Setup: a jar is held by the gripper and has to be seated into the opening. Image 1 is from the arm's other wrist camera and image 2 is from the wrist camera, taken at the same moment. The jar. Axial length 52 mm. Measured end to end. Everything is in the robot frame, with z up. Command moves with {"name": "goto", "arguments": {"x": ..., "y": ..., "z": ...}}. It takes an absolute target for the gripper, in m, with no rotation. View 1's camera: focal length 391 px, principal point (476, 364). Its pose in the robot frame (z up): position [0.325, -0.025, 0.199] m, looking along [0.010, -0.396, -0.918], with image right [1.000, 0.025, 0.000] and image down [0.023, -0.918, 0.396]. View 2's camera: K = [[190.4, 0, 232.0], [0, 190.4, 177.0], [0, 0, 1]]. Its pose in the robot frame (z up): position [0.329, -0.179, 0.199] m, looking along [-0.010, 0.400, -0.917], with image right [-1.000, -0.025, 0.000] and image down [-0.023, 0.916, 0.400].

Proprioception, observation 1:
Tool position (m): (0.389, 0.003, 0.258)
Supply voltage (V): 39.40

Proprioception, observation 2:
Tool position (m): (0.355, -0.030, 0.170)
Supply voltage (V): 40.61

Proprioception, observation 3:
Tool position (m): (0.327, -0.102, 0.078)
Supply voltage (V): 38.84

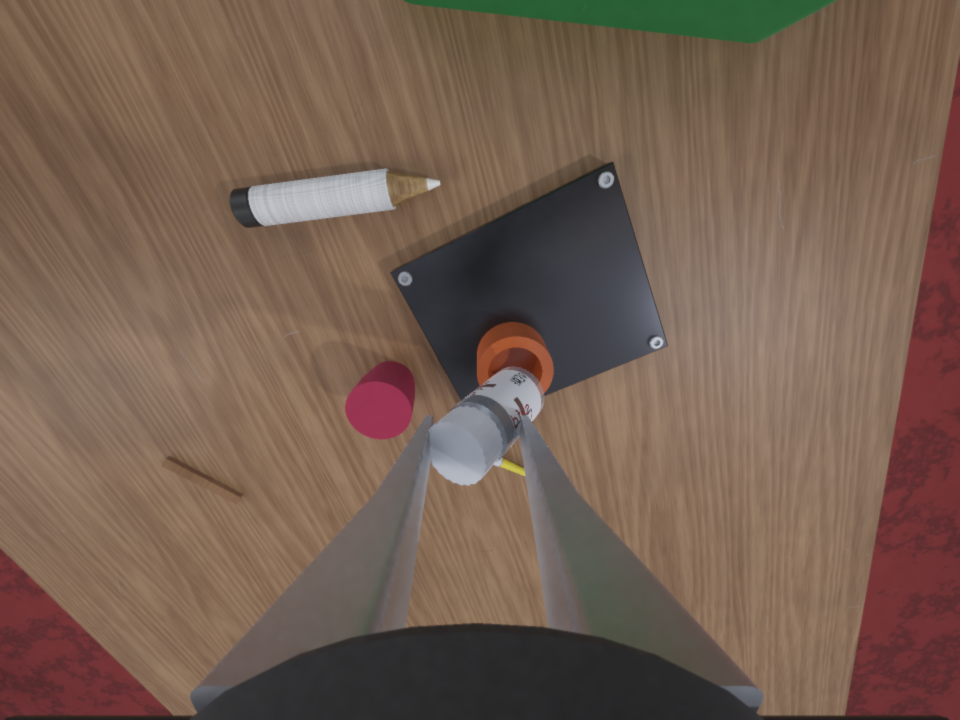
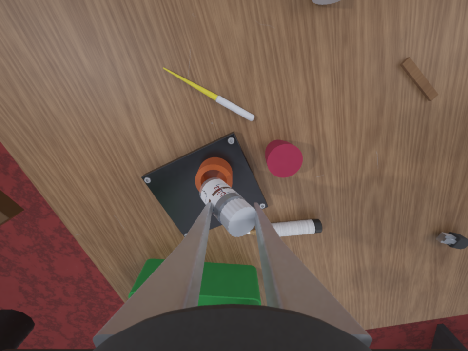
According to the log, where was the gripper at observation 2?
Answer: (0.355, -0.030, 0.170)
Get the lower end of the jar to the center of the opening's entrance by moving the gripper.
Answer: {"name": "goto", "arguments": {"x": 0.327, "y": -0.101, "z": 0.061}}
